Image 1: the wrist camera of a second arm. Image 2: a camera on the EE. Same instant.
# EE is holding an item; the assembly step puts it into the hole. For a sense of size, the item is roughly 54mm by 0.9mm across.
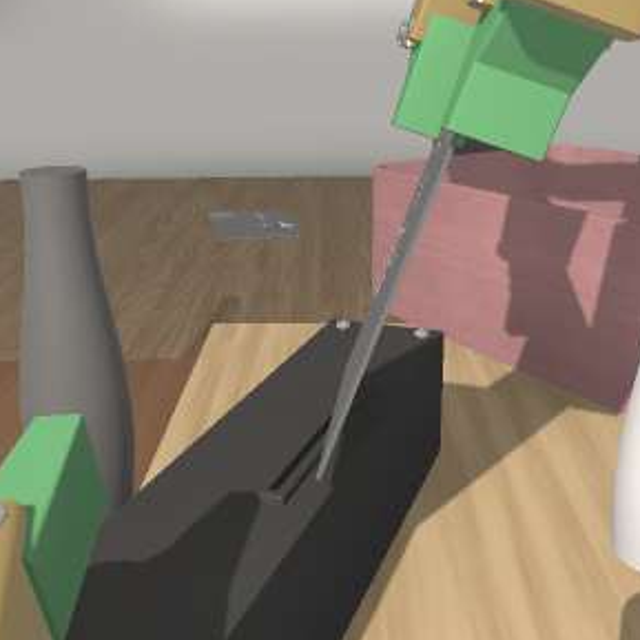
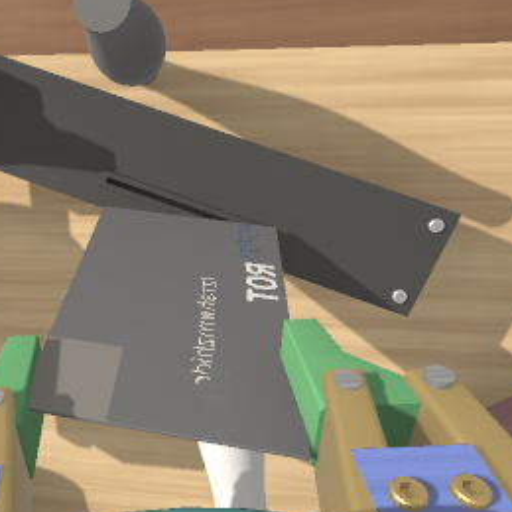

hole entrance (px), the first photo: [322, 430]
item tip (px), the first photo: [334, 417]
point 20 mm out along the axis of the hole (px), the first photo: [321, 343]
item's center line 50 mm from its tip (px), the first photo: [419, 204]
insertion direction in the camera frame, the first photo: [0.01, 0.95, 0.31]
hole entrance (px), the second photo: [187, 208]
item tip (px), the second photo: [188, 217]
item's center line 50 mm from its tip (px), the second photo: [175, 313]
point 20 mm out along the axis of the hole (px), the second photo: [187, 216]
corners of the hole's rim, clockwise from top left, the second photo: [108, 177], [269, 234], [266, 239], [107, 183]
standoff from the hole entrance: 2.9 mm
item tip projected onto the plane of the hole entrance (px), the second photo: [188, 216]
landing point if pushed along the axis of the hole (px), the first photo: [334, 429]
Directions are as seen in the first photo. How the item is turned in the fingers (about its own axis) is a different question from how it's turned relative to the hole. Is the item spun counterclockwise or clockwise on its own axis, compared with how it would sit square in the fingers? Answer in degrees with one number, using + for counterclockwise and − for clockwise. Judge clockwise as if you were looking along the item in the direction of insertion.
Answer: -8
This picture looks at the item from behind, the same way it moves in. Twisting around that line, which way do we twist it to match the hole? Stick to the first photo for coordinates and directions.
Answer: Clockwise.
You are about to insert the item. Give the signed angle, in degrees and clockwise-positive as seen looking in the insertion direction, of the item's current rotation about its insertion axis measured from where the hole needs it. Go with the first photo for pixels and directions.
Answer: -13°
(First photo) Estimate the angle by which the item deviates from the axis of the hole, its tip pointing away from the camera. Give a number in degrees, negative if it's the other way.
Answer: +4
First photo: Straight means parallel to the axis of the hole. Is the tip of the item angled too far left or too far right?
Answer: Too far left
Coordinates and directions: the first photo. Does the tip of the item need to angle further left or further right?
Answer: Further right
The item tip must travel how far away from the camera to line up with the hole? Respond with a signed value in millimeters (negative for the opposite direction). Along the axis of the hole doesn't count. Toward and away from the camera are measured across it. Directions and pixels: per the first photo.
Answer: -0.3
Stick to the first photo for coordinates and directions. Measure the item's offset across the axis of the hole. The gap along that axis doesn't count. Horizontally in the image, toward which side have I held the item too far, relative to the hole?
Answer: The right.
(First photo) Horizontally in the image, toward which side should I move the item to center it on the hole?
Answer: The left.
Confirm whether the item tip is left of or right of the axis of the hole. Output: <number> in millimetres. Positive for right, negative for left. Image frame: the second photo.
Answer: +0.4
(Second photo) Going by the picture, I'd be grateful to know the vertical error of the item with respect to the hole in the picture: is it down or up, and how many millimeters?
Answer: Down, 2.5 mm
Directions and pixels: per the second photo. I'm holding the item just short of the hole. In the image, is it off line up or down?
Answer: down
